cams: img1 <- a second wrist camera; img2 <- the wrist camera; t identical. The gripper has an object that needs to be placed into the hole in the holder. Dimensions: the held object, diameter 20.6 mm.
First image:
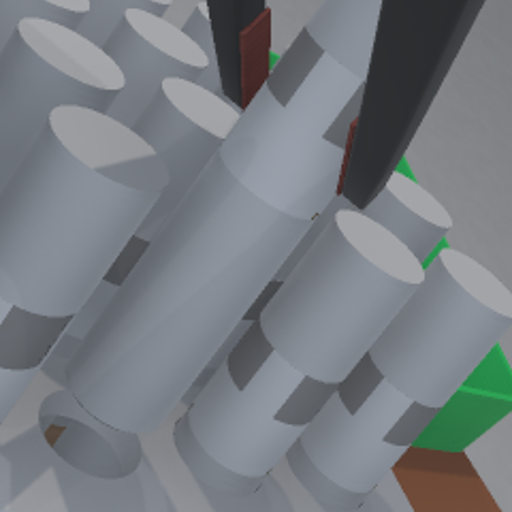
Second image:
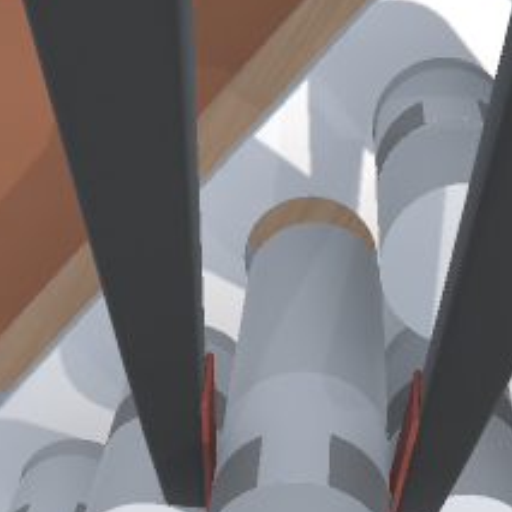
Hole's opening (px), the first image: (91, 432)
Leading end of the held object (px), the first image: (113, 393)
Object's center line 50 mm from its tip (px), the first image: (267, 183)
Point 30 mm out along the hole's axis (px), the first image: (178, 313)
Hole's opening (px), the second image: (311, 260)
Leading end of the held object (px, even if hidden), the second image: (315, 282)
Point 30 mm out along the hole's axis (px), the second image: (305, 339)
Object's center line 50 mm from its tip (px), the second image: (304, 443)
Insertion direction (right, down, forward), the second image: [0.00, -0.50, 0.87]
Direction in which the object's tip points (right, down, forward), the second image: [0.00, -0.51, 0.86]
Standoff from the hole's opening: 9 mm
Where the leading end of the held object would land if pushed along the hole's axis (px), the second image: (317, 260)
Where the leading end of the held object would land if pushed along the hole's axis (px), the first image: (87, 429)
